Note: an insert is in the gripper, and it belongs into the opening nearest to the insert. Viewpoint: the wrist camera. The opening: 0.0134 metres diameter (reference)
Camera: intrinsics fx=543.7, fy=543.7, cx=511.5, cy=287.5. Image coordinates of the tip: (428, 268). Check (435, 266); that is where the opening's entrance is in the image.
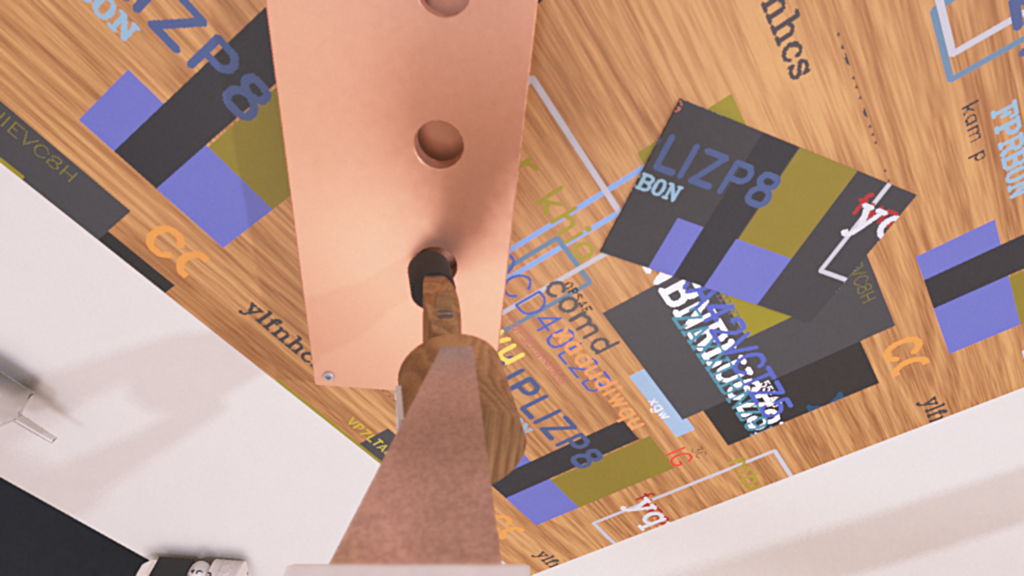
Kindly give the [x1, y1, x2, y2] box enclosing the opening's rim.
[414, 247, 456, 284]

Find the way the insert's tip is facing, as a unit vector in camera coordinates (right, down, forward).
[-0.23, -0.54, 0.81]

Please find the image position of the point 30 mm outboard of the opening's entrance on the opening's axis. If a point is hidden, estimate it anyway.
(422, 324)

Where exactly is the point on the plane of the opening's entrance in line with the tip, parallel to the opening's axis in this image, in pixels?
(429, 266)

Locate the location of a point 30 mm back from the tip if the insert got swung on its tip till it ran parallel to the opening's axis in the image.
(414, 327)

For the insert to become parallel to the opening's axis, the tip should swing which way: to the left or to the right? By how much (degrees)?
right, 13°

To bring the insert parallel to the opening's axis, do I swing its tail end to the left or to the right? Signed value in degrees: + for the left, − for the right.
13
